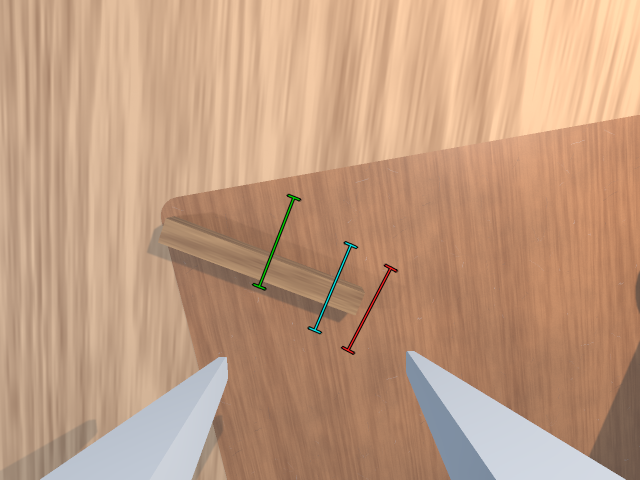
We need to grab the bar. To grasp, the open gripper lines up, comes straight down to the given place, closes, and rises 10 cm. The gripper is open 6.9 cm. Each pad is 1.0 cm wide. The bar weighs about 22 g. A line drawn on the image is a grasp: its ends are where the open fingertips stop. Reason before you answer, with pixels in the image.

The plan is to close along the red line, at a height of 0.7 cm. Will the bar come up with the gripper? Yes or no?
Open fingertips: [348, 350] and [390, 268]
Way in: clear.
Between the pads: nothing. They close 0.4 cm to the side of it.
Answer: No
